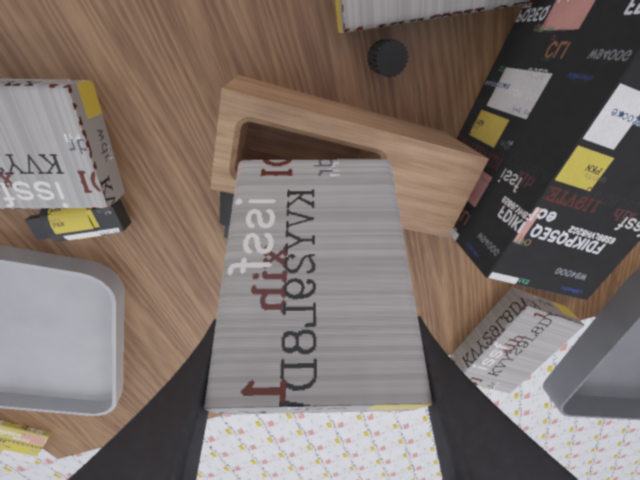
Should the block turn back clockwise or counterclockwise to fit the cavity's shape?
clockwise

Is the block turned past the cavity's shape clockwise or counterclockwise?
counterclockwise

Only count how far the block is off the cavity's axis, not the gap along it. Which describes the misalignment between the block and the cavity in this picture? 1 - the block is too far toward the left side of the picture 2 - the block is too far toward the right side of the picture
2

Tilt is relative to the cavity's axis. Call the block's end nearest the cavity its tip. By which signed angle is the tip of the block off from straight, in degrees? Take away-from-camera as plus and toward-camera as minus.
-27.6°

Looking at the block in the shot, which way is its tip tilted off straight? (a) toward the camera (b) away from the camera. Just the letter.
a

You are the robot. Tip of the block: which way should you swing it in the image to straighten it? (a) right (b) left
b

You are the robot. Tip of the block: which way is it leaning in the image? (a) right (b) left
a

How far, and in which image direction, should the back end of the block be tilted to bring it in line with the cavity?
7.3° to the right

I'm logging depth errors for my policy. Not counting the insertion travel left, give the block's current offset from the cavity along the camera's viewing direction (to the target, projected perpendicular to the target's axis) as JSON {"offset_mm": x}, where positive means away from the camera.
{"offset_mm": 3.1}

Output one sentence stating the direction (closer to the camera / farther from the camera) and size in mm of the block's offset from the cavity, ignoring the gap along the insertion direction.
The block is 3.1 mm farther from the camera.
